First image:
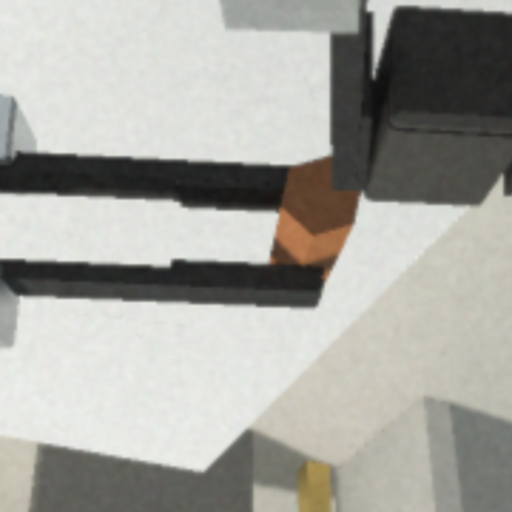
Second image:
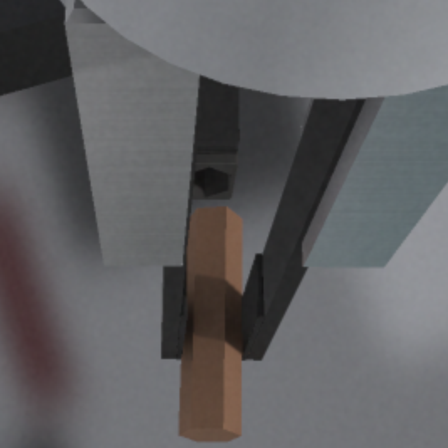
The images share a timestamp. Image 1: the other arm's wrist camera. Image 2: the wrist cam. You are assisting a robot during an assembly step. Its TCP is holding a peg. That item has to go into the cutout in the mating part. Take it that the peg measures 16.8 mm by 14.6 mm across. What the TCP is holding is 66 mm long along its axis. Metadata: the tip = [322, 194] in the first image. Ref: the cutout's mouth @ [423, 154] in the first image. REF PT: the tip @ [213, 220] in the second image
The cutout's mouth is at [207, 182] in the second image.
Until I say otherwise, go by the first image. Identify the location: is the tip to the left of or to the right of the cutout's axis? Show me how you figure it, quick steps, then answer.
Tip at [322, 194], cutout at [423, 154]
Gap along the axis ≈ 23.8 mm
Pushed straight in, it lands at [332, 152]
Its miss has a component of 86.3 px left
Scale that way ≈ 5.77 px/mm
Offset = 86.3 / 5.77 = 15.0 mm
Final answer: Left
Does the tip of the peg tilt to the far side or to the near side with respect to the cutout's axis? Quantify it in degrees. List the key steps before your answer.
Tip at [322, 194]
50 mm back along its center line: [301, 254]
If it were straight, that would be at [306, 260]
The difference has a component of 4.4 px to the far side
At about 4.09 px/mm, that's 4.4 / 4.09 = 1.1 mm
Its tail end leans asin(1.1 / 50) = 1° that way, so its tip points to the near side
Final answer: Near side, 1°
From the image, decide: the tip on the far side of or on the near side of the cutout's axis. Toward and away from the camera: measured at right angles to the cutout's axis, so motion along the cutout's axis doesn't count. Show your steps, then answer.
The first image: tip at [322, 194], cutout at [423, 154]
The second image: tip at [213, 220], cutout at [207, 182]
Let g be the gap along the axis, d the offset away from the first image's camera, and s the offset to the right in the first image
s ≈ -14.9 mm
In the first image it looks 15.3 mm out along the axis: 0.38 g - 0.92 d - 0.09 s = 15.3
In the second image it looks 11.0 mm out along the axis: 0.83 g + 0.12 d + 0.54 s = 11.0
Solving: g = 23.7 mm, d = -5.4 mm
Final answer: Near side
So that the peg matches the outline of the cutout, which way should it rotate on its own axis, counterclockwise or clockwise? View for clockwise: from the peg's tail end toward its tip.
Counterclockwise
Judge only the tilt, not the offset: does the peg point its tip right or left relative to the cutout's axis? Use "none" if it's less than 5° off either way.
none
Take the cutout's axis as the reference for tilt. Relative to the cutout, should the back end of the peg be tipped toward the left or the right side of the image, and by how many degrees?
Toward the right side, 2 degrees
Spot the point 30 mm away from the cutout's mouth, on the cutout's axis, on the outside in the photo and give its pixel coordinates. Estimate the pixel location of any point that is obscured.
[399, 205]
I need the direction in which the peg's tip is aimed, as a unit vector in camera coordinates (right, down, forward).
[0.11, -0.26, -0.96]
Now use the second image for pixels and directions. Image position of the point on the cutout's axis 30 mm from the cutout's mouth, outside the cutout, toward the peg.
[207, 264]
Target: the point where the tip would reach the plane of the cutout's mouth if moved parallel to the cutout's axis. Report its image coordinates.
[213, 153]
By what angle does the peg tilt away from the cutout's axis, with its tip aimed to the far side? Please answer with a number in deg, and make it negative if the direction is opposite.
1
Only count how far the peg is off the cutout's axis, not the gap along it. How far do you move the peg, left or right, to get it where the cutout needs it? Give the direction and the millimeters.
2.0 mm left
